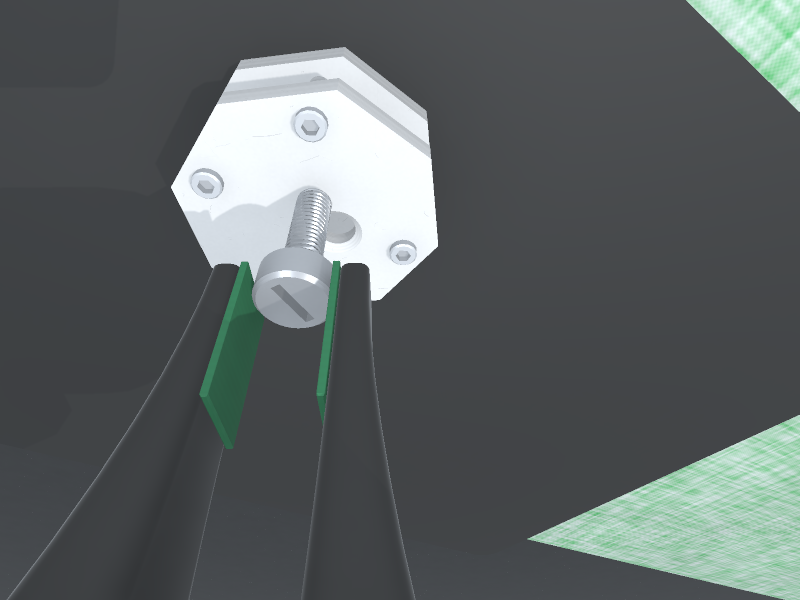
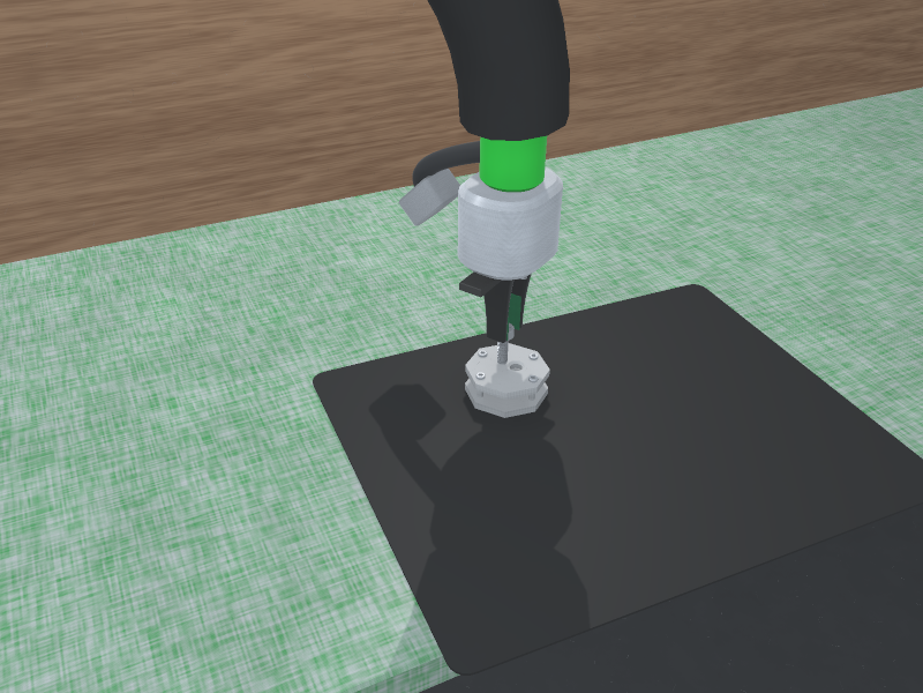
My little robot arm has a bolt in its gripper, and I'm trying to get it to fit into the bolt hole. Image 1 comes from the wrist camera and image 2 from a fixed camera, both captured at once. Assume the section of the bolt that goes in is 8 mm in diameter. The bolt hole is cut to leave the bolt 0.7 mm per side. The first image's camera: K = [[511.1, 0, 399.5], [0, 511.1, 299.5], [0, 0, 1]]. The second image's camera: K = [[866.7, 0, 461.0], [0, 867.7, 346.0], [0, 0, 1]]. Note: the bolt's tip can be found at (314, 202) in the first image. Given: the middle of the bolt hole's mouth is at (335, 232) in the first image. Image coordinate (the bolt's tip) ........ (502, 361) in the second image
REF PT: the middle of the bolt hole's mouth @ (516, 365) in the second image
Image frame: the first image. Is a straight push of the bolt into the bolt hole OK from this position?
No. Shift the bolt 5.9 mm to the right and 9.0 mm away from the viewer. Then guide it straight in.
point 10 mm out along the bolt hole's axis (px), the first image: (332, 259)
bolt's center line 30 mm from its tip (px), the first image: (294, 297)
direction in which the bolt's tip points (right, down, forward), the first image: [0.01, -0.72, 0.69]
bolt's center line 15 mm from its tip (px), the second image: (502, 345)
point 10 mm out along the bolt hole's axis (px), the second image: (516, 354)
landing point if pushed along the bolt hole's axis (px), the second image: (502, 363)
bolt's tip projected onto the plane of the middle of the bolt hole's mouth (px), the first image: (315, 197)

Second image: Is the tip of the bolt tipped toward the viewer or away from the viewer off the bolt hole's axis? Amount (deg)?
away, 1°
